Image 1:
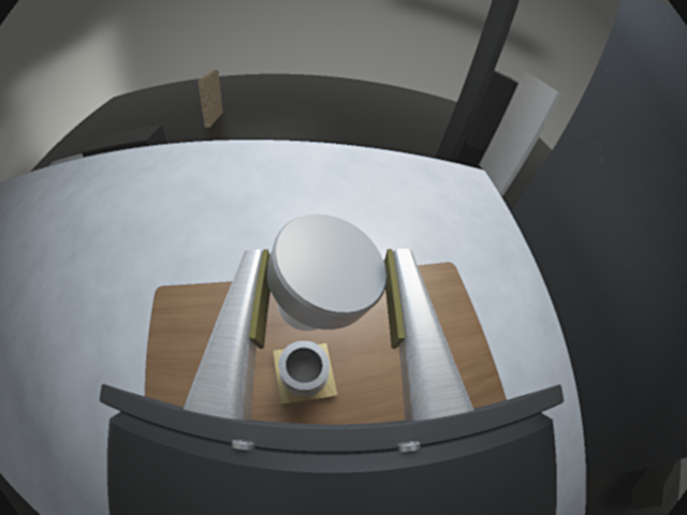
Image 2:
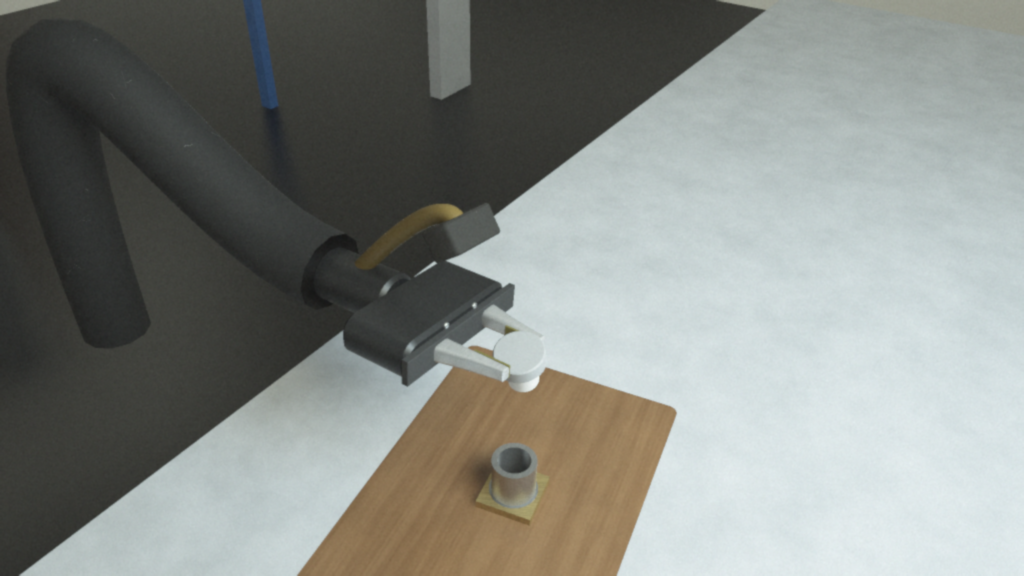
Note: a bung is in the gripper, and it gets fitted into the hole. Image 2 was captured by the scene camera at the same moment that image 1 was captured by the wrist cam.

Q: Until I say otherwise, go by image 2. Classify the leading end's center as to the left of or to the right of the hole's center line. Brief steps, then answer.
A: Leading end at (523, 378), hole at (514, 460)
Gap along the axis ≈ 92.2 mm
Pushed straight in, it lands at (519, 463)
Its miss has a component of 5.3 px to the right
Scale that way ≈ 1.25 px/mm
Offset = 5.3 / 1.25 = 4.2 mm
Answer: Right

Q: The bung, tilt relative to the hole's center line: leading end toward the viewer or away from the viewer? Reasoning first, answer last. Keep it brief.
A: If it were straight, the bung would be seen about 47° from end-on
It's seen about 34° from end-on
Its upper end leans 47 - 34 = 13° toward the viewer, so its leading end points away from the viewer
Answer: Away

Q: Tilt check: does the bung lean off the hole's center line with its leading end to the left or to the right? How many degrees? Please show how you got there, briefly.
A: Leading end at (523, 378)
30 mm back along its center line: (519, 355)
If it were straight, that would be at (524, 347)
The difference has a component of 5.1 px to the left
At about 1.43 px/mm, that's 5.1 / 1.43 = 3.6 mm
Its upper end leans asin(3.6 / 30) = 7° that way, so its leading end points to the right
Answer: 7 degrees right

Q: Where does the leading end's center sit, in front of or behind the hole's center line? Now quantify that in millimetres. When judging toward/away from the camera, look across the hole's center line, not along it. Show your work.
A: Leading end at (523, 378), hole at (514, 460)
Gap along the axis ≈ 92.2 mm
Pushed straight in, it lands at (519, 463)
Its miss has a component of 2.9 px toward the viewer
Scale that way ≈ 0.97 px/mm
Offset = 2.9 / 0.97 = 3.0 mm
Answer: 3.0 mm in front
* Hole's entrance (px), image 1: (304, 364)
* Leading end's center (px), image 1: (304, 304)
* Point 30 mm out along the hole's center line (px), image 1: (303, 354)
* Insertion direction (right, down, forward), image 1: [-0.13, 0.58, 0.80]
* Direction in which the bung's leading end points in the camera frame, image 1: [-0.38, 0.56, 0.73]
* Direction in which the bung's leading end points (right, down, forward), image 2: [0.11, 0.64, 0.76]
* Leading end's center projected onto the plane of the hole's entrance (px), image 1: (304, 358)
